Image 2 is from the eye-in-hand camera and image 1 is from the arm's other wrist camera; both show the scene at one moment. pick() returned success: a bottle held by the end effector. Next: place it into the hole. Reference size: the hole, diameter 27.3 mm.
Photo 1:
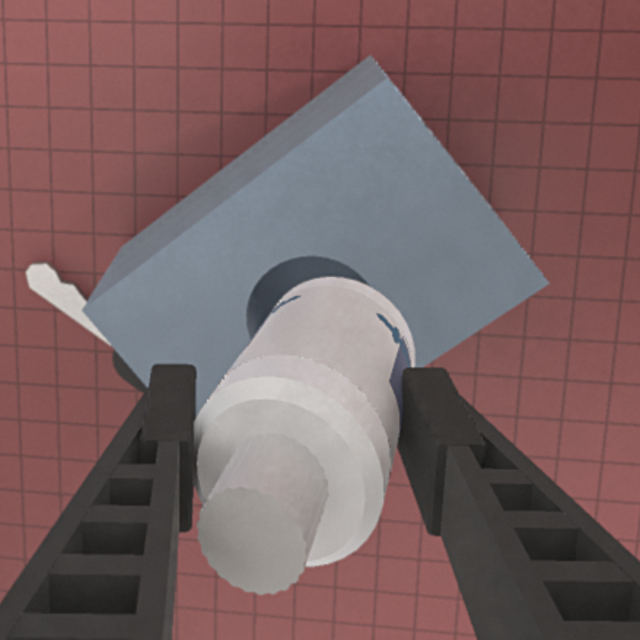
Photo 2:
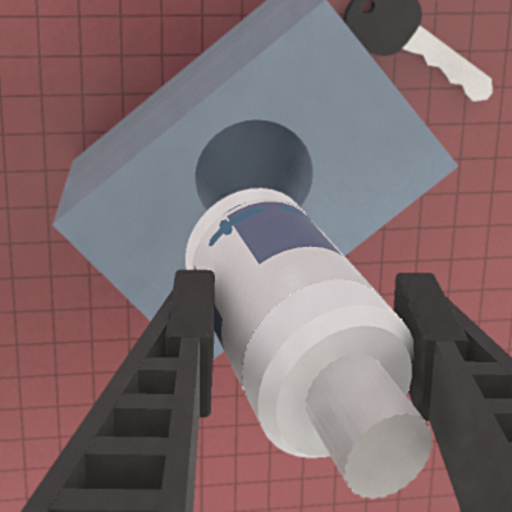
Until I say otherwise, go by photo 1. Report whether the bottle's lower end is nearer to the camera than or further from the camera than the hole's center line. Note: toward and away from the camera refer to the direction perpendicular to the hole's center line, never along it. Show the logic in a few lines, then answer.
Photo 1: leading end at [340, 344], hole at [312, 319]
Photo 2: leading end at [245, 243], hole at [254, 176]
Let g be the gap along the axis, d the offset away from photo 1's camera, and s the offset to the right in photo 1
s ≈ 5.0 mm
In photo 1 it looks 4.3 mm out along the axis: 0.42 g + 0.91 d - 0.03 s = 4.3
In photo 2 it looks 12.1 mm out along the axis: 0.41 g - 0.89 d - 0.2 s = 12.1
Solving: g = 21.3 mm, d = -4.9 mm
=> Nearer
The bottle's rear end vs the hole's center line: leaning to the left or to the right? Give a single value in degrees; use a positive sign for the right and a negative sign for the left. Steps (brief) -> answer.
Leading end at [340, 344]
50 mm back along its center line: [262, 514]
If it were straight, that would be at [360, 545]
The difference has a component of 96.0 px to the left
At about 8.56 px/mm, that's 96.0 / 8.56 = 11.2 mm
Its rear end leans asin(11.2 / 50) = 13° that way, so its leading end points to the right
=> -13
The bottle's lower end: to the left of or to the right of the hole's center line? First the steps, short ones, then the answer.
Leading end at [340, 344], hole at [312, 319]
Gap along the axis ≈ 21.1 mm
Pushed straight in, it lands at [336, 295]
Its miss has a component of 24.9 px to the right
Scale that way ≈ 4.96 px/mm
Offset = 24.9 / 4.96 = 5.0 mm
=> Right
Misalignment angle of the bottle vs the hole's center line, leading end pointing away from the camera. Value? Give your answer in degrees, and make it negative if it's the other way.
4
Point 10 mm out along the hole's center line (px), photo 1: [313, 341]
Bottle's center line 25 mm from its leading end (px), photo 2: [295, 318]
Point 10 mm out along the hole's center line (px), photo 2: [260, 194]
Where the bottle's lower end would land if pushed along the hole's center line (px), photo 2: [234, 198]
